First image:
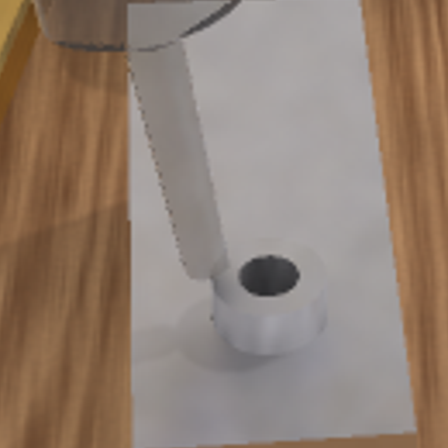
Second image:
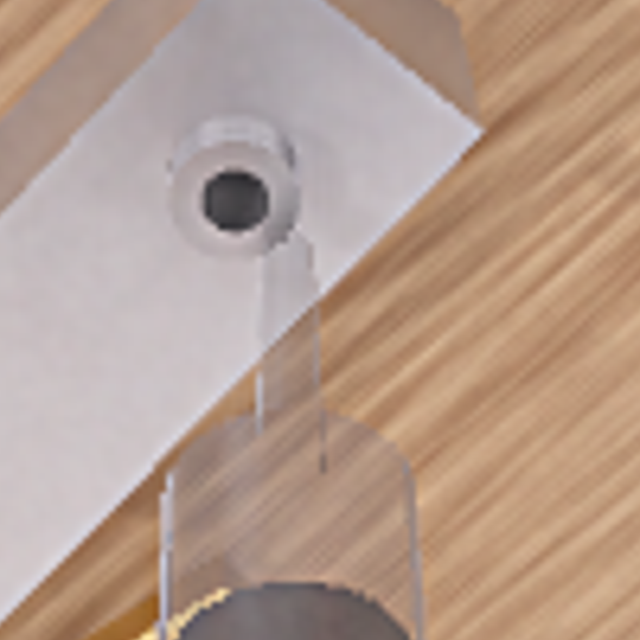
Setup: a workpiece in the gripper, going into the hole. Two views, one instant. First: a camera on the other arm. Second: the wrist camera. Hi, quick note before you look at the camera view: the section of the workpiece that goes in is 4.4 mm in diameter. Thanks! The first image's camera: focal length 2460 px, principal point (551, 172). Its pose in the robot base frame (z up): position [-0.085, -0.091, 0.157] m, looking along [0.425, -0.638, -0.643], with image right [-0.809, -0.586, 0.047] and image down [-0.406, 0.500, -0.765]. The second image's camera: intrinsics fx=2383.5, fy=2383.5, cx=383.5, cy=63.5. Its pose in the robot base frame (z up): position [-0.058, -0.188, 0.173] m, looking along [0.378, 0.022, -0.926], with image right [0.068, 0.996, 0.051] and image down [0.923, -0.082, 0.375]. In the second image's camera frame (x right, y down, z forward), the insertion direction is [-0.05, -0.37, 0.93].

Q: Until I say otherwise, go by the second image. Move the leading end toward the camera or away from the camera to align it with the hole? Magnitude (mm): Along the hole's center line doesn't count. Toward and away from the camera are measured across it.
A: 3.1 mm toward
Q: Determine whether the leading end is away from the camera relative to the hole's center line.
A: Yes
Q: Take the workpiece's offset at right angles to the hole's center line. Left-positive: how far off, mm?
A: -3.5 mm
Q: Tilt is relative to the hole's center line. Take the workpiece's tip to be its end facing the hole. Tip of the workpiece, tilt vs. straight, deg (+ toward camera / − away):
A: 14°
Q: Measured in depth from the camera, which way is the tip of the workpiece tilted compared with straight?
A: Toward the camera
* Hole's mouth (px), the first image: (268, 276)
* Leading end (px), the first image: (207, 267)
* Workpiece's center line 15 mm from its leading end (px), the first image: (166, 99)
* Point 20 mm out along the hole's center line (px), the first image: (261, 72)
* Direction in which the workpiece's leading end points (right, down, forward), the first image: [0.13, 0.85, 0.51]
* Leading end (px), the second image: (287, 250)
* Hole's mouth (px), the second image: (235, 201)
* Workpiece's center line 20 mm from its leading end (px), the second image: (290, 461)
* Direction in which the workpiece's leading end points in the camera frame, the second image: [-0.04, -0.58, 0.81]
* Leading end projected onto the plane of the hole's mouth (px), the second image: (287, 241)
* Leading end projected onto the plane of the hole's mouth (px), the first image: (207, 279)
